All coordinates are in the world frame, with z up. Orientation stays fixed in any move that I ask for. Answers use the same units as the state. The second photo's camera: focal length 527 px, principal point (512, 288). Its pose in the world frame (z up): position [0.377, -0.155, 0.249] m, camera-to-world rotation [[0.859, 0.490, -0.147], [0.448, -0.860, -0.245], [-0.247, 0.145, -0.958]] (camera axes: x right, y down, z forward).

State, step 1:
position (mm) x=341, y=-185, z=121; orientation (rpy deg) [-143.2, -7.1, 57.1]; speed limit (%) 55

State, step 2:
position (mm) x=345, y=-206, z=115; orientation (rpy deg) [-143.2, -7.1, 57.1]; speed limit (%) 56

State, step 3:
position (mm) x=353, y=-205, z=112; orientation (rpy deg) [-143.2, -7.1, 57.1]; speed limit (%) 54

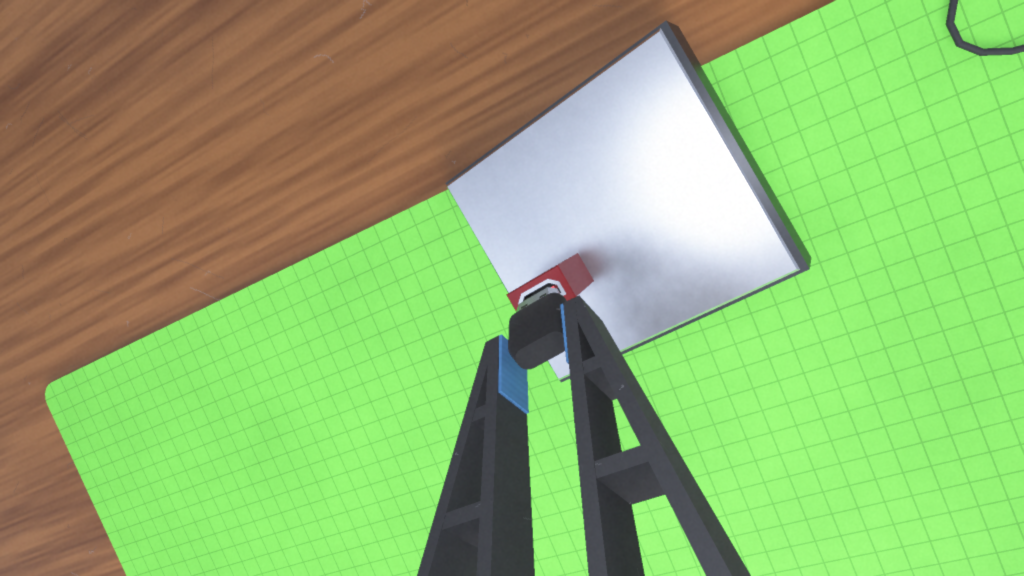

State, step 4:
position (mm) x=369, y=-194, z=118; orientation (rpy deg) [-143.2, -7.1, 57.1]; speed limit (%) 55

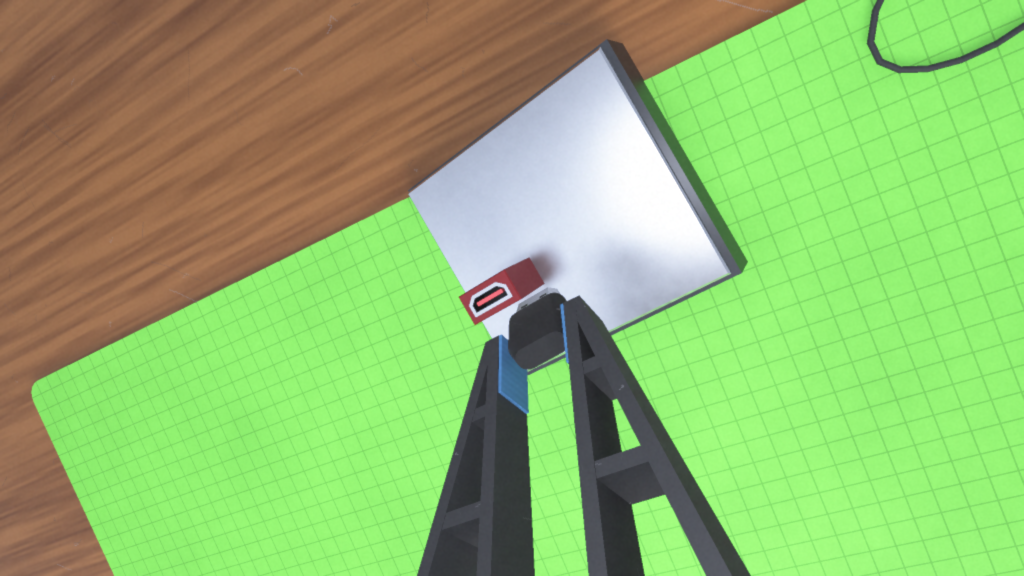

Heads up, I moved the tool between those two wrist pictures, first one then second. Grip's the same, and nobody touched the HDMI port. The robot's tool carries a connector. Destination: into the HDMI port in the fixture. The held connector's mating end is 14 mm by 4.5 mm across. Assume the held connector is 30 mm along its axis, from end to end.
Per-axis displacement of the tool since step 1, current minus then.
x=28, y=-9, z=-3
